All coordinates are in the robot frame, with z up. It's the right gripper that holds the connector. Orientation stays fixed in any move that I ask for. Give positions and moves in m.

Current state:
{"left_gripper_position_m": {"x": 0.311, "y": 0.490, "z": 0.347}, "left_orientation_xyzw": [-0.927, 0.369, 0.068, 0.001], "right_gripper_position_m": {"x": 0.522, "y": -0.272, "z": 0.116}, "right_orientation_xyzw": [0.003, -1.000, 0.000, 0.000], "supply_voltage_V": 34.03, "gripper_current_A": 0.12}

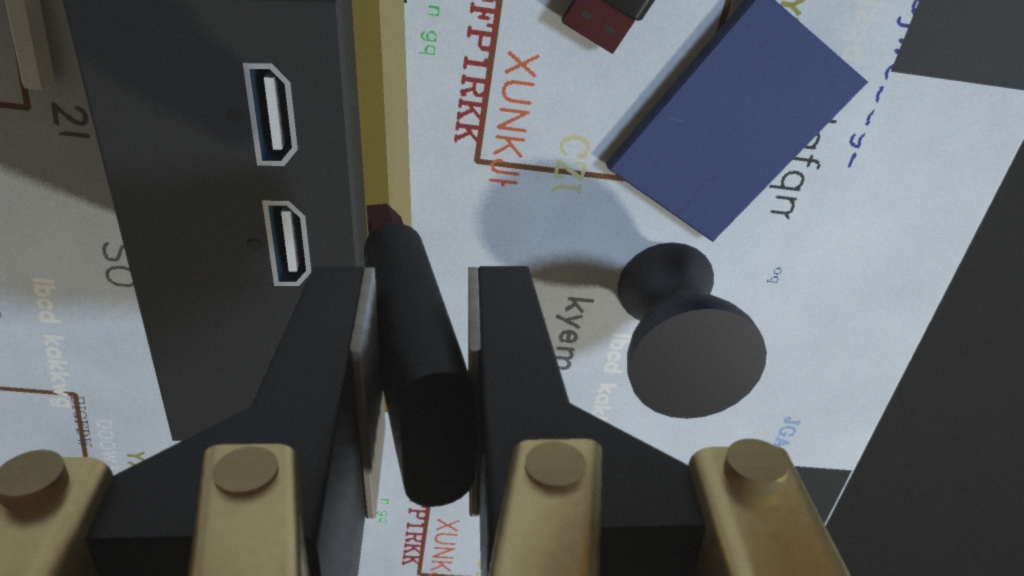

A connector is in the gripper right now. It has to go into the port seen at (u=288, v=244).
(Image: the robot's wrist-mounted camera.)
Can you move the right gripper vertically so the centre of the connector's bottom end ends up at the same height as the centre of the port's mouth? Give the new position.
{"x": 0.522, "y": -0.272, "z": 0.096}
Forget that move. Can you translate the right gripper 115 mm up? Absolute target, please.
{"x": 0.522, "y": -0.272, "z": 0.231}
